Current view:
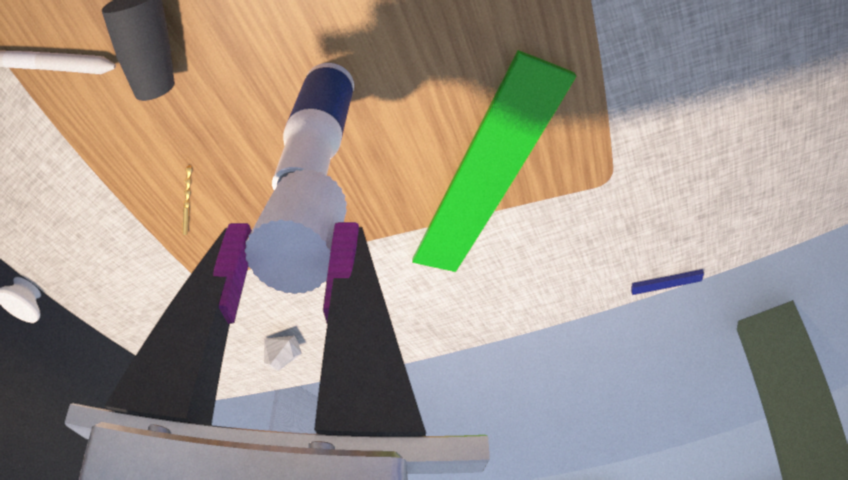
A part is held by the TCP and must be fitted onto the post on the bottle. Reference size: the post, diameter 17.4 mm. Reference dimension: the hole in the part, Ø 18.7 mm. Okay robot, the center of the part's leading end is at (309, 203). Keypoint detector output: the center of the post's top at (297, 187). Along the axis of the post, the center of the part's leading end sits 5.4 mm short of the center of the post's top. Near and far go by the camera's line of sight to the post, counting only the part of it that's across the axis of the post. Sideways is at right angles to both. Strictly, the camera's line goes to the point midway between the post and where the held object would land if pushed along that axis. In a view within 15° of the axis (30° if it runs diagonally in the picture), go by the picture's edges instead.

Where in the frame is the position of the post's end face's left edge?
(272, 181)
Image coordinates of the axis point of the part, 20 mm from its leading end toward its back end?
(296, 236)
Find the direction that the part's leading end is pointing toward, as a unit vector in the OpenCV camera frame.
[0.00, -0.54, 0.84]
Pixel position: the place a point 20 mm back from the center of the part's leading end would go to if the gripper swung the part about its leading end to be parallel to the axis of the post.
(298, 250)
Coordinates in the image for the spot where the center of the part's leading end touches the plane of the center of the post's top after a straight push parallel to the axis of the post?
(312, 192)
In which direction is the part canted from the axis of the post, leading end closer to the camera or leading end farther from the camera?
Farther
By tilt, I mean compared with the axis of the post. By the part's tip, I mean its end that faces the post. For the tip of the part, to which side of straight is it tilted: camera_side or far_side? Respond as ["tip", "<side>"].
["tip", "far_side"]
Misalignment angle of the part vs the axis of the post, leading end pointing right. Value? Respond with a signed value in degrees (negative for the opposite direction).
5
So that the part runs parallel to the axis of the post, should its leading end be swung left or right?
Left
